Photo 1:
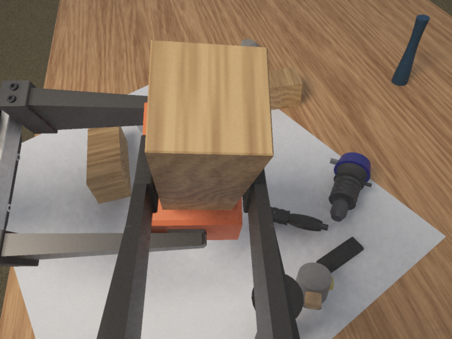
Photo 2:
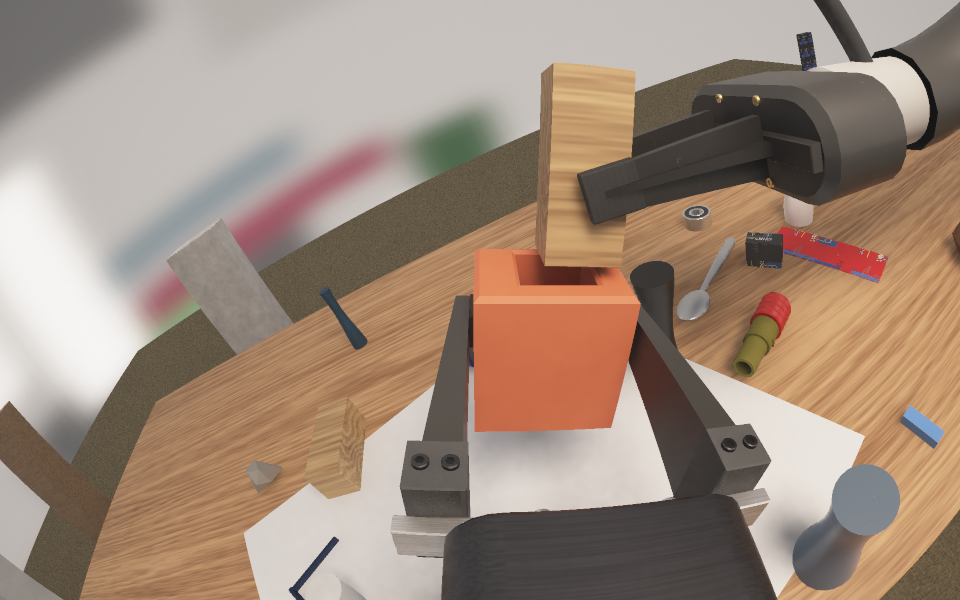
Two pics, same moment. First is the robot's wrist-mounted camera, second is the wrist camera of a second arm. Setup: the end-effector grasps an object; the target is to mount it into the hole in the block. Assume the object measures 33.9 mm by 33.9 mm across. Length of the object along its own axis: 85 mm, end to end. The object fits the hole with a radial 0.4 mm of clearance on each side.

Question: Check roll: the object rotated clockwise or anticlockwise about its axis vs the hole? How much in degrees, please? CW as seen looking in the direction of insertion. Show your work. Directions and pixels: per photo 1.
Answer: Across its tip, its midline runs from [164, 176] to [229, 177]
Matched to the hole, that would run from [164, 176] to [229, 177]
So it's rolled about 0°
Answer: 0 degrees
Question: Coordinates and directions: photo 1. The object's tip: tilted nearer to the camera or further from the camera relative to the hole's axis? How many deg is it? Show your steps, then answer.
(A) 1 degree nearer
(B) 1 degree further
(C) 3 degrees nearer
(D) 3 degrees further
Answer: Tip at [197, 177]
50 mm back along its center line: [203, 141]
If it were straight, that would be at [186, 139]
The difference has a component of 5.6 px nearer to the camera
At about 2.49 px/mm, that's 5.6 / 2.49 = 2.2 mm
Its rear end leans asin(2.2 / 50) = 3° that way, so its tip points further from the camera
Answer: D
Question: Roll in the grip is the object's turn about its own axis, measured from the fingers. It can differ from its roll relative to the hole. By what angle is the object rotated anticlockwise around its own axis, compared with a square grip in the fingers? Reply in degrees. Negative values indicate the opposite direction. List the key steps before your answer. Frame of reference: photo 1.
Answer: Across its tip, its midline runs from [164, 176] to [229, 177]
Square in the fingers, that would run from [164, 176] to [229, 177]
So it's rolled about 0°
Answer: 0
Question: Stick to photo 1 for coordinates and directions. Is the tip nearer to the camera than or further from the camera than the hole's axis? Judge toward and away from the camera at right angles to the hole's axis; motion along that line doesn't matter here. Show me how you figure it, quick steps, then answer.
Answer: Photo 1: tip at [197, 177], hole at [197, 162]
Photo 2: tip at [575, 256], hole at [554, 266]
Let g be the gap along the axis, d the offset away from photo 1's camera, and s the offset to the right in photo 1
s ≈ -2.0 mm
In photo 1 it looks -7.1 mm out along the axis: 0.33 g + 0.94 d + 0.02 s = -7.1
In photo 2 it looks 5.6 mm out along the axis: 0.91 g - 0.18 d + 0.38 s = 5.6
Solving: g = 5.1 mm, d = -9.3 mm
Answer: Nearer
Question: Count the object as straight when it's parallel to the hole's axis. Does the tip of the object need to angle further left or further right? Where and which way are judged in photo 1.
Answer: Further right
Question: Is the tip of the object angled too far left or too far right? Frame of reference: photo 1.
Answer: Too far left
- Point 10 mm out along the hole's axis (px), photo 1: [196, 156]
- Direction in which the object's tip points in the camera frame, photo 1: [-0.12, 0.29, 0.95]
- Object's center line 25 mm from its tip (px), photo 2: [579, 203]
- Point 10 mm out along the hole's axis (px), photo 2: [556, 246]
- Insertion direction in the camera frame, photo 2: [0.00, 0.87, 0.49]
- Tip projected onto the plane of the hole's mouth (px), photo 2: [574, 266]
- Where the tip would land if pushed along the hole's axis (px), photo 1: [198, 179]
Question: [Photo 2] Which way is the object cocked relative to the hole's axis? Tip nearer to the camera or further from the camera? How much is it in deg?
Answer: 7 degrees nearer
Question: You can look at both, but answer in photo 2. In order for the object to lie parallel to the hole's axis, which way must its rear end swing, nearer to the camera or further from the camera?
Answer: Nearer
